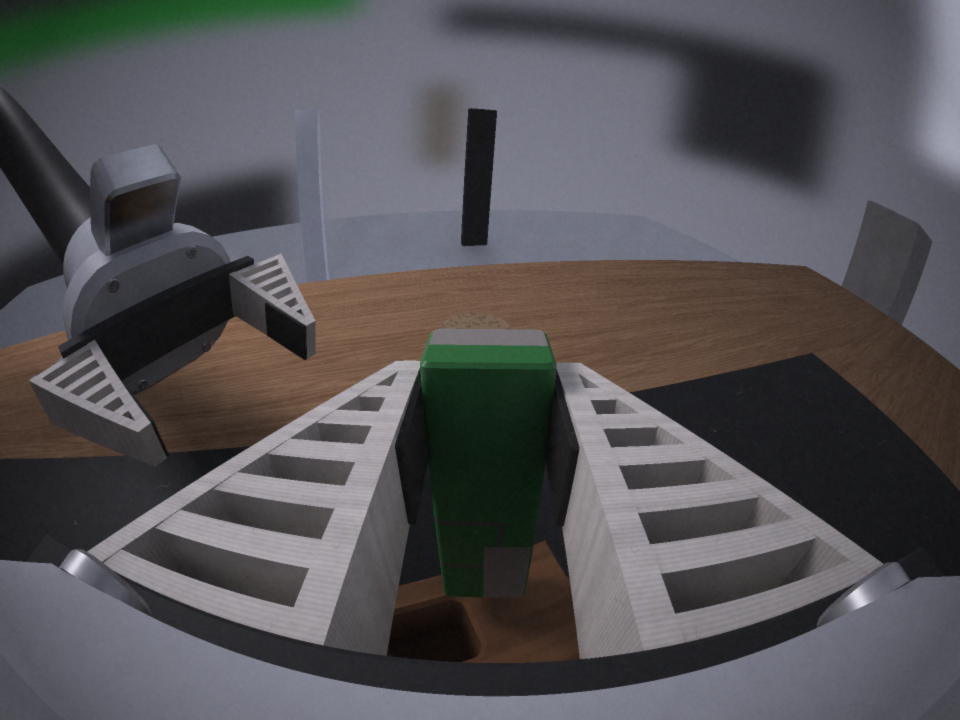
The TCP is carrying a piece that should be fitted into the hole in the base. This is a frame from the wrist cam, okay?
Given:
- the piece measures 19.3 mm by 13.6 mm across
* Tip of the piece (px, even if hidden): [485, 575]
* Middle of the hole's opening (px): [428, 636]
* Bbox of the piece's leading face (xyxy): [446, 554, 522, 596]
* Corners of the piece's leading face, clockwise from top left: [450, 554], [520, 556], [522, 596], [446, 595]
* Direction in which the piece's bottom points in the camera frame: [0.00, 0.90, 0.44]
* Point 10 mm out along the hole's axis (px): [426, 625]
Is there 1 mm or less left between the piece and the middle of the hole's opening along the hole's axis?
No
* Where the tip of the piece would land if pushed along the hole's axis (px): [482, 588]
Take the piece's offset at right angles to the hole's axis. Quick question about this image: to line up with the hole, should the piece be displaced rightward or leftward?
It should be displaced leftward.
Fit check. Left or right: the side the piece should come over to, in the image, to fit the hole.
Left
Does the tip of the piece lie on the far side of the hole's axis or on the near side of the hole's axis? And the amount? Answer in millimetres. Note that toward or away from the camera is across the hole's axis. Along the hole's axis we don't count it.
Far side, 14.8 mm
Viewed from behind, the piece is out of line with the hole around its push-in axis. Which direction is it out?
Clockwise
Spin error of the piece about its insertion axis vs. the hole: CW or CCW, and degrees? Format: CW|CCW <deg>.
CW 24
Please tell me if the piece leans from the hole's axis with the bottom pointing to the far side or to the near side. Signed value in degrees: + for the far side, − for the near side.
-7
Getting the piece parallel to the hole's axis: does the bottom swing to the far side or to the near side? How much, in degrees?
Far side, 7°
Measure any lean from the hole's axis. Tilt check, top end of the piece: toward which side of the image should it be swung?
Right
